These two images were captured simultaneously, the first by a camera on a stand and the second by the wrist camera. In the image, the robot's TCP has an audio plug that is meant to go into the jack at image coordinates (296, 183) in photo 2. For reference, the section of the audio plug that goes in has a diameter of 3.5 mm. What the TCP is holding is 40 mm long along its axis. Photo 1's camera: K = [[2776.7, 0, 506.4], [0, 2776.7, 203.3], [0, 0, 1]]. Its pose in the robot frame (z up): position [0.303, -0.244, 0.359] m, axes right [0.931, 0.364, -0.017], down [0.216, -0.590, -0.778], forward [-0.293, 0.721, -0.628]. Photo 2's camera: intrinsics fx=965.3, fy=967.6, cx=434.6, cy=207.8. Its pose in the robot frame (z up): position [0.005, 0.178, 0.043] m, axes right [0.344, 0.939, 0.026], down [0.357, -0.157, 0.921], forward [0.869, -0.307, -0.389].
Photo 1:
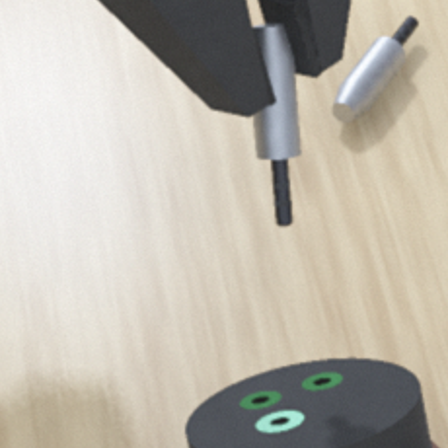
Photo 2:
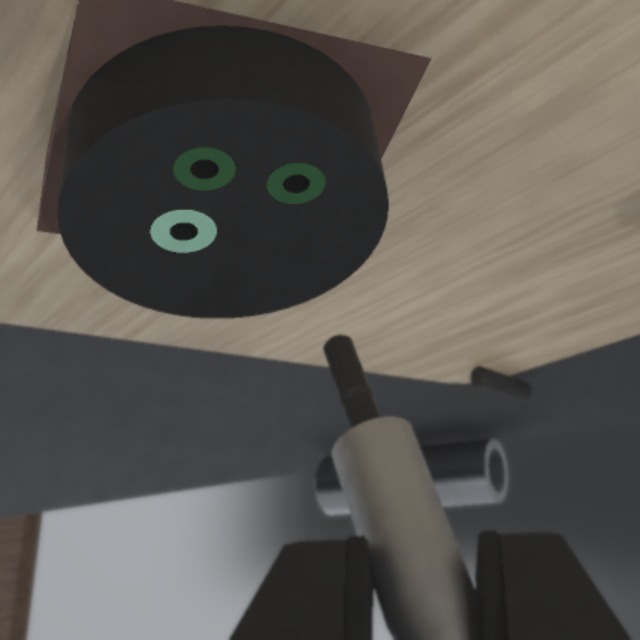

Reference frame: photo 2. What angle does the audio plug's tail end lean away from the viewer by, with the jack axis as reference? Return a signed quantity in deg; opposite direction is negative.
-2
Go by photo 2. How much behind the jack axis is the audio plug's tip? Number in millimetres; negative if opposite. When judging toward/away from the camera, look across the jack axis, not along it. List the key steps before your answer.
Photo 2: leading end at (336, 341), jack at (296, 183)
Photo 1: leading end at (284, 225), jack at (322, 381)
Let g be the gap along the axis, d the offset away from photo 2's camera, and s the offset to the right in photo 2
s ≈ 2.7 mm
In photo 2 it looks 18.6 mm out along the axis: 0.72 g + 0.7 d - 0.01 s = 18.6
In photo 1 it looks 31.4 mm out along the axis: 0.93 g - 0.31 d + 0.22 s = 31.4
Solving: g = 31.3 mm, d = -5.6 mm
Final answer: -5.6
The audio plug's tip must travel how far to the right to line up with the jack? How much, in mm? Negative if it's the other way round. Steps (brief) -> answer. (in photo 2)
Leading end at (336, 341), jack at (296, 183)
Gap along the axis ≈ 31.4 mm
Pushed straight in, it lands at (312, 152)
Its miss has a component of 19.3 px to the right
Scale that way ≈ 7.26 px/mm
Offset = 19.3 / 7.26 = 2.7 mm
Final answer: -2.7
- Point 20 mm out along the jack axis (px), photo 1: (303, 288)
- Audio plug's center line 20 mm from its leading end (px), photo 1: (276, 125)
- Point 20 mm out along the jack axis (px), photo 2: (308, 296)
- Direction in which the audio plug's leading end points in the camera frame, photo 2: [-0.34, -0.67, 0.66]
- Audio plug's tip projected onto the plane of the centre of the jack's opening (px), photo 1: (313, 371)
